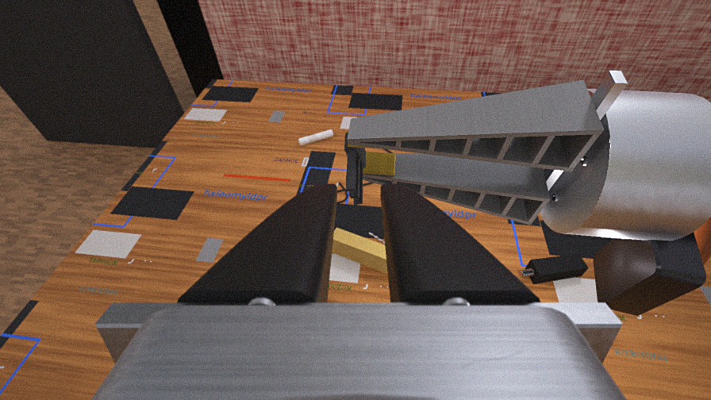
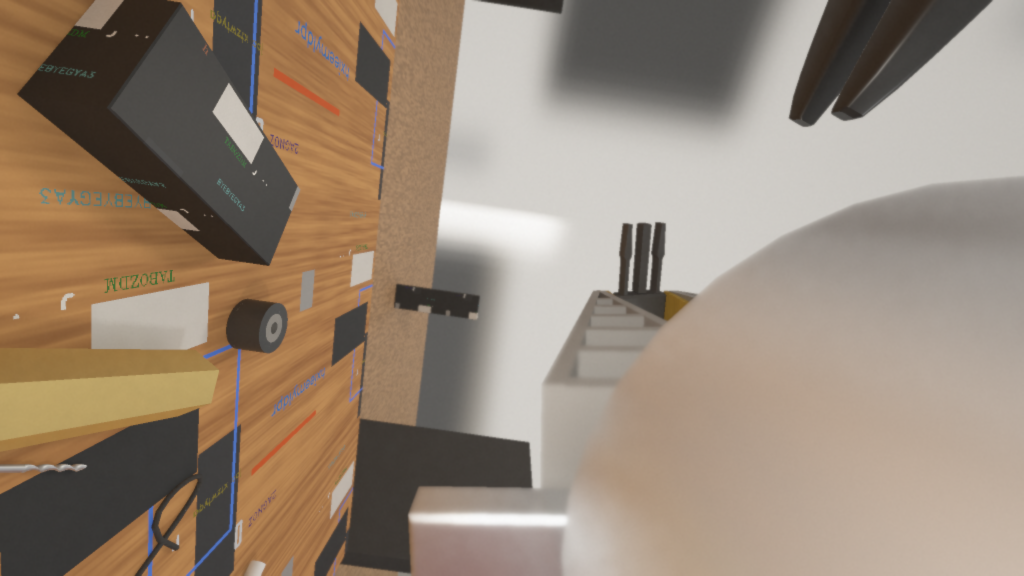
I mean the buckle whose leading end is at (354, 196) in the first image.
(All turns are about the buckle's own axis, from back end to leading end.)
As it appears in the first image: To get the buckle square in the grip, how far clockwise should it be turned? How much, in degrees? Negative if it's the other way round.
+15
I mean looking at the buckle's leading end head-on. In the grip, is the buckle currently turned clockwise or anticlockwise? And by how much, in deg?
15° anticlockwise
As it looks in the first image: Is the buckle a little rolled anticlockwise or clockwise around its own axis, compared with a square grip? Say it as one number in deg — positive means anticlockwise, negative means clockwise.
+15
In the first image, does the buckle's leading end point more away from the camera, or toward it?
toward
